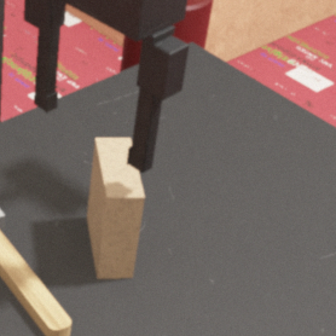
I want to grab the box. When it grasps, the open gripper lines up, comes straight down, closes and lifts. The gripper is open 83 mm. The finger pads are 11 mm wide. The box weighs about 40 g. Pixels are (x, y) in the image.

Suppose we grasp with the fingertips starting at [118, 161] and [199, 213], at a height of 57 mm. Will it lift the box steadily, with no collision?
No.
